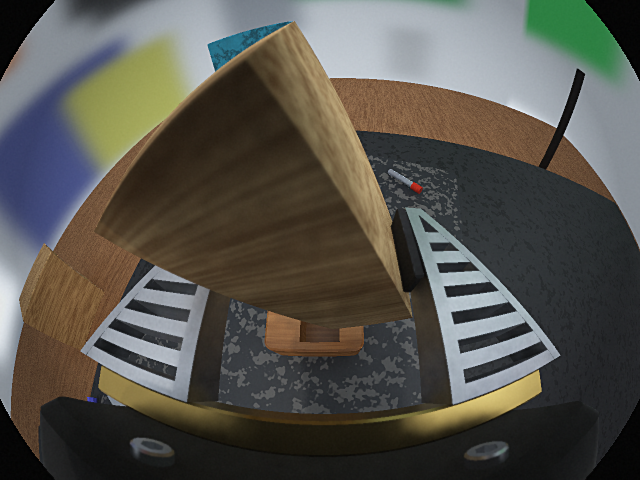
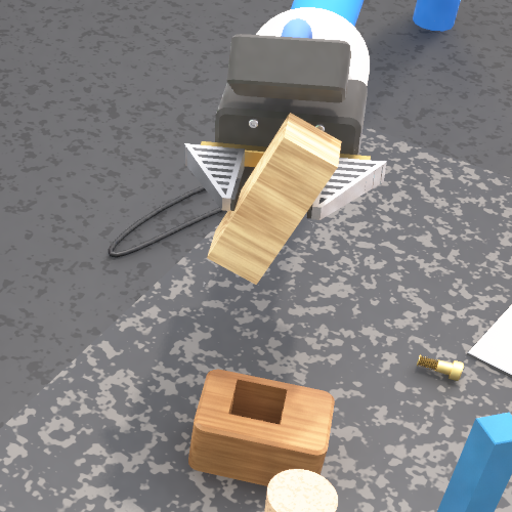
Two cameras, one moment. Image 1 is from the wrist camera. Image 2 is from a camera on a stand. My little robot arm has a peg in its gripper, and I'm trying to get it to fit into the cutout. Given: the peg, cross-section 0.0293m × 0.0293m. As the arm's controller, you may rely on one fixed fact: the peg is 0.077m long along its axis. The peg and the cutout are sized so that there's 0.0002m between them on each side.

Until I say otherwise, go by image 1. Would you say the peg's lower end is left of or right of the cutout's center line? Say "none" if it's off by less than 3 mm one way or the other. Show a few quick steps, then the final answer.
Tip at x=367, y=285, cutout at x=319, y=323
Gap along the axis ≈ 90.0 mm
Pushed straight in, it lands at x=355, y=334
Its miss has a component of 35.7 px right
Scale that way ≈ 1.34 px/mm
Offset = 35.7 / 1.34 = 26.6 mm
Final answer: right
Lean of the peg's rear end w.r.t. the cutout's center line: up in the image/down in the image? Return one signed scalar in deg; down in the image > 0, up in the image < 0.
5
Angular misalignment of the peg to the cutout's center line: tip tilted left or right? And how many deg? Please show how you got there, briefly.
Tip at x=367, y=285
50 mm back along its center line: x=294, y=211
If it were straight, that would be at x=387, y=174
The difference has a component of 97.4 px left
At about 5.44 px/mm, that's 97.4 / 5.44 = 17.9 mm
Its rear end leans asin(17.9 / 50) = 21° that way, so its tip points right
Final answer: right, 21 degrees
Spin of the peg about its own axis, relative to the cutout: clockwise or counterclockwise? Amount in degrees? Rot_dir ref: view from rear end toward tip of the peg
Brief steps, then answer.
Across its tip, its midline runs from x=331, y=292 to x=406, y=277
Matched to the cutout, that would run from x=331, y=292 to x=406, y=277
So it's rolled about 0°
Final answer: 0 degrees
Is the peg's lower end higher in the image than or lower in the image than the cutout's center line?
lower
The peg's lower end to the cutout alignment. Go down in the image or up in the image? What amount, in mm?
up, 9.7 mm
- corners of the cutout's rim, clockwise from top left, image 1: x=301, y=305, x=338, y=304, x=339, y=341, x=299, y=342
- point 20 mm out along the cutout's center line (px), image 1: x=316, y=316
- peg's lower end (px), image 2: x=235, y=257
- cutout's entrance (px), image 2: x=258, y=401
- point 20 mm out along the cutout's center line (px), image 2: x=263, y=376
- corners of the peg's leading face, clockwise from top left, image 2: x=215, y=230, x=262, y=256, x=256, y=284, x=206, y=258
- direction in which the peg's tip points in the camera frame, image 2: [-0.42, 0.65, 0.63]
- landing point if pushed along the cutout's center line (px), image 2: x=215, y=381
